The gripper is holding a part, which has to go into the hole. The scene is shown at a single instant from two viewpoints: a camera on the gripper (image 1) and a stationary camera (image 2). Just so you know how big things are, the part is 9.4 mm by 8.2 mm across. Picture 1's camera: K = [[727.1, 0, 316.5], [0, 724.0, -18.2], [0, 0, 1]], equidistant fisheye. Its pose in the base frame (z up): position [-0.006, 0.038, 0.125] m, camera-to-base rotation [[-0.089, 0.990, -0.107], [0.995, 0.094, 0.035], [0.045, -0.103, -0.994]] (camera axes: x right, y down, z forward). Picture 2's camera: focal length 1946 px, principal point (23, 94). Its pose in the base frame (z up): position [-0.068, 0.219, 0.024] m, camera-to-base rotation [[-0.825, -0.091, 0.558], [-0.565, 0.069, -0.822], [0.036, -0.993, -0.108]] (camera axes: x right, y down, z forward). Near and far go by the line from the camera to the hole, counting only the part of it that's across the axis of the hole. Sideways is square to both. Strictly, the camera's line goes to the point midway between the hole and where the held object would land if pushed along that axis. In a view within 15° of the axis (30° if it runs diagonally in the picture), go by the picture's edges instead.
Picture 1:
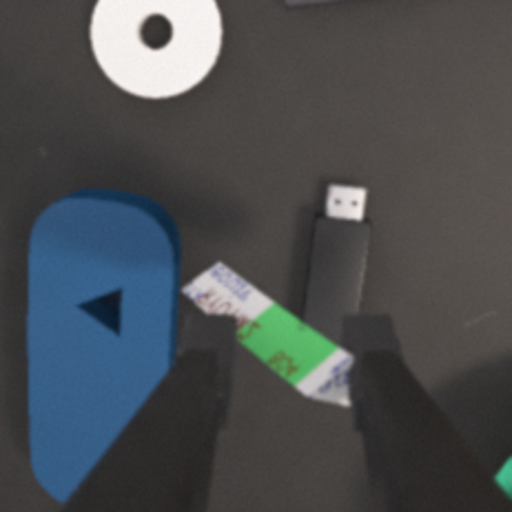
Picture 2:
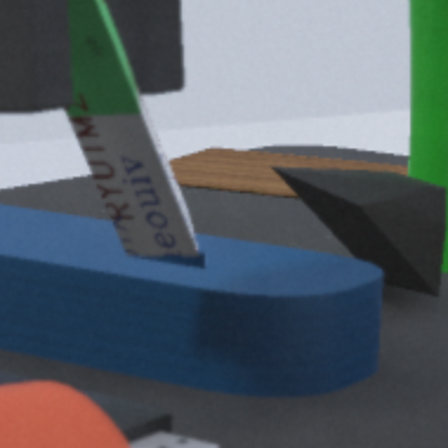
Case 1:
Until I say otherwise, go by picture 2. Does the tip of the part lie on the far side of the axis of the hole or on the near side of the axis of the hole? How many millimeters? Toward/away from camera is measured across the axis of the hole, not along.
24.5 mm to the near side

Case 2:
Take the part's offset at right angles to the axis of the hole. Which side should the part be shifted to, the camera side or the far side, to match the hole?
The far side, 24.5 mm.

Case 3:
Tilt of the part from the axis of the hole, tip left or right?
right

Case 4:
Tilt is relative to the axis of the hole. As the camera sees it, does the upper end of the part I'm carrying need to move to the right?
Yes

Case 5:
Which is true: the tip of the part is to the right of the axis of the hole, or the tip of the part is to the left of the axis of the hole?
left

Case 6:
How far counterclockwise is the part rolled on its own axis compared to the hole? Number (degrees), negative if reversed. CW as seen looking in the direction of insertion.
5

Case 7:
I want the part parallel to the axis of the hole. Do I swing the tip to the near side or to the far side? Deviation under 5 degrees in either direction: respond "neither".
near side

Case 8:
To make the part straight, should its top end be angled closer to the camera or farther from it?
It should be angled farther from the camera.
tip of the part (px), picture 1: (206, 285)
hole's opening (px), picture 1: (105, 310)
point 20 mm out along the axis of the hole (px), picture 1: (81, 344)
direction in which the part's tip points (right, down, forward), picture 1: [-0.58, -0.05, 0.81]
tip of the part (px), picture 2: (171, 240)
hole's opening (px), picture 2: (179, 258)
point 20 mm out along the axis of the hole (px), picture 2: (186, 102)
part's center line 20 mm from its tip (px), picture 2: (114, 102)
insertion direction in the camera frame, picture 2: [-0.04, 0.99, 0.11]
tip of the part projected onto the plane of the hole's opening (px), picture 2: (168, 298)
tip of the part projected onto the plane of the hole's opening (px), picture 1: (209, 275)
